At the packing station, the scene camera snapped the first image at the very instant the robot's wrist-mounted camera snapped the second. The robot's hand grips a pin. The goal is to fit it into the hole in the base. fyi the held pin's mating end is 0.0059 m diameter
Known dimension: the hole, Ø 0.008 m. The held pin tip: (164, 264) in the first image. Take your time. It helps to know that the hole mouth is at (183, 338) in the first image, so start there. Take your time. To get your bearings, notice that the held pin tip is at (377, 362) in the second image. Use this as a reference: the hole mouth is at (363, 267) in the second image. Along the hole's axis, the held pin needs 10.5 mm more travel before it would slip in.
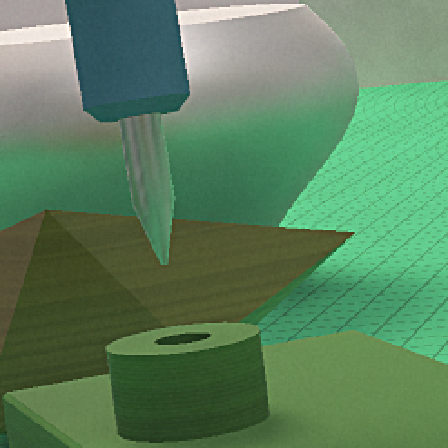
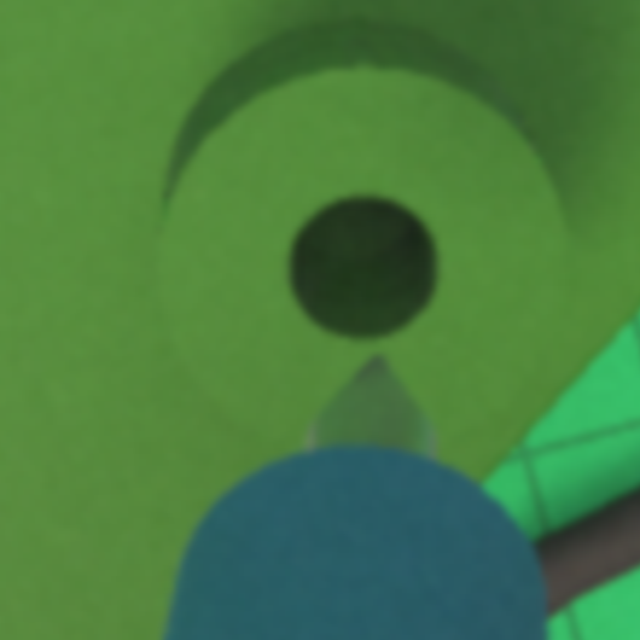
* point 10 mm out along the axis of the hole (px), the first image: (174, 267)
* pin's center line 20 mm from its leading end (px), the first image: (140, 121)
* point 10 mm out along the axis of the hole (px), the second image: (374, 330)
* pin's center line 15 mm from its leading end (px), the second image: (366, 516)
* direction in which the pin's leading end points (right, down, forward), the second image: [0.06, -0.36, 0.93]
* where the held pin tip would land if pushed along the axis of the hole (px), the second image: (366, 294)
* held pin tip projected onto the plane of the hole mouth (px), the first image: (173, 338)
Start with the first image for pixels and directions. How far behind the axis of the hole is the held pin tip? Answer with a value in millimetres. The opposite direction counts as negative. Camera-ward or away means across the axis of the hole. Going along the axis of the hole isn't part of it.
1
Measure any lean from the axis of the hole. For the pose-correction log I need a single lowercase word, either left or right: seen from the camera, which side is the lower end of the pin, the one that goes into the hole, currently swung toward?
right
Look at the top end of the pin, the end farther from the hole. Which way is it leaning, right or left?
Left
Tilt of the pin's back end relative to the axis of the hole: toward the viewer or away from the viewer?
away
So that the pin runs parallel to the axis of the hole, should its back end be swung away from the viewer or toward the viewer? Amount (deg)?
toward, 7°
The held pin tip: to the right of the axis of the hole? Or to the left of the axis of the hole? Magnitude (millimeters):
left, 1 mm
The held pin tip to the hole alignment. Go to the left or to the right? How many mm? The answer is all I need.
right, 1 mm
